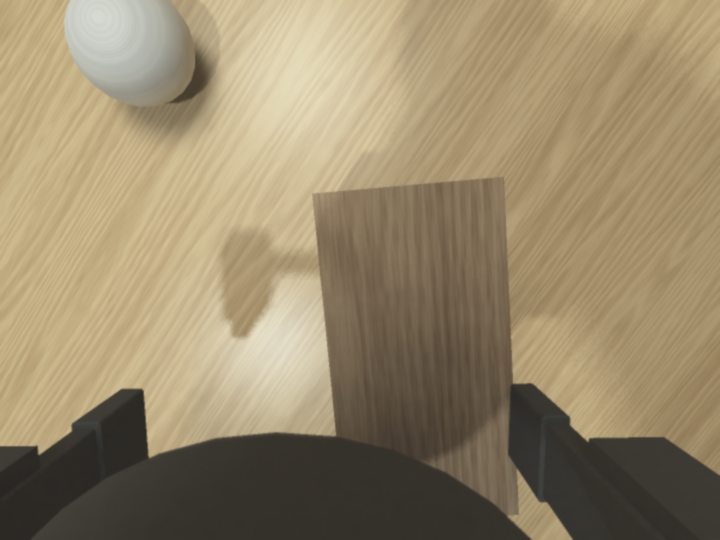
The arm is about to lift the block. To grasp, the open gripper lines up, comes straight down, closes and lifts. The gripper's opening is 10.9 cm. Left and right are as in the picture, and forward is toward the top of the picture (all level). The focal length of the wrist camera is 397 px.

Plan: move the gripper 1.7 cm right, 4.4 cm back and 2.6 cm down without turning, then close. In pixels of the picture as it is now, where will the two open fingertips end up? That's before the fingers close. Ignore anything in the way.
(235, 499) and (521, 495)

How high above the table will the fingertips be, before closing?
3.8 cm

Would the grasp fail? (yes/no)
yes
